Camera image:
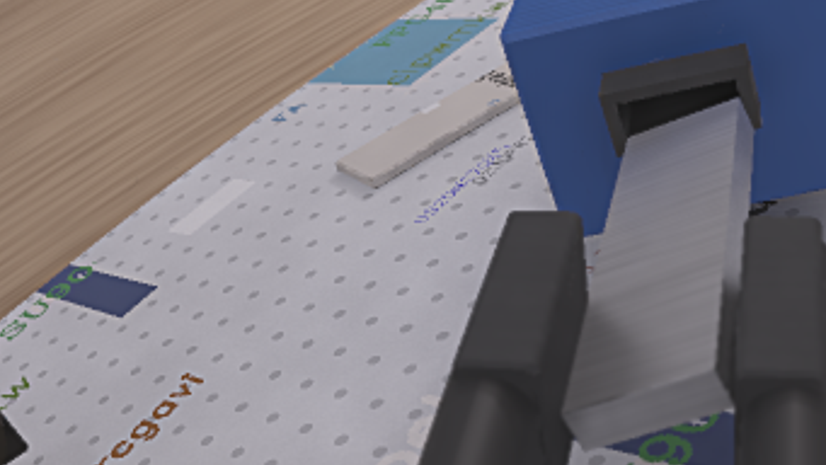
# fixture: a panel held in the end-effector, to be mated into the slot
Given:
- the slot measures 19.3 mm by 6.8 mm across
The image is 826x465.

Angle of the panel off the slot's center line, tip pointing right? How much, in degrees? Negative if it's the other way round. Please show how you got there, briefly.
Tip at (690, 133)
50 mm back along its center line: (660, 327)
If it were straight, that would be at (683, 330)
The difference has a component of 23.4 px left
At about 8.5 px/mm, that's 23.4 / 8.5 = 2.8 mm
Its tail end leans asin(2.8 / 50) = 3° that way, so its tip points right
=> +3

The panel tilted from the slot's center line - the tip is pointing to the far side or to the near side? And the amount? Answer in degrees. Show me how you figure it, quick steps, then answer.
If it were straight, the panel would be seen about 28° from end-on
It's seen about 27° from end-on
Its tail end leans 28 - 27 = 1° to the near side, so its tip points to the far side
=> Far side, 1°

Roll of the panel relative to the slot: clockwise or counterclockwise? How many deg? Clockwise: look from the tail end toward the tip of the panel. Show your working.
Across its tip, its midline runs from (636, 153) to (746, 113)
Matched to the slot, that would run from (632, 144) to (750, 122)
So it's rolled about 10° counterclockwise
=> Counterclockwise, 10°

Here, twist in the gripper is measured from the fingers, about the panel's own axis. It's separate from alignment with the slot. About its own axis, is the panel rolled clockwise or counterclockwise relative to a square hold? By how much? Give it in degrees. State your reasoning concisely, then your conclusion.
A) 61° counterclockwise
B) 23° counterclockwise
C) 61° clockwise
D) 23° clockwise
Across its tip, its midline runs from (636, 153) to (746, 113)
Square in the fingers, that would run from (630, 132) to (751, 134)
So it's rolled about 23° counterclockwise
=> B
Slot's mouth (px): (680, 111)
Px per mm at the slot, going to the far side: 5.7
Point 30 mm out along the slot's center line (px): (674, 210)
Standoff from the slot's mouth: 7.0 mm
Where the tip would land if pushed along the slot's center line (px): (691, 113)
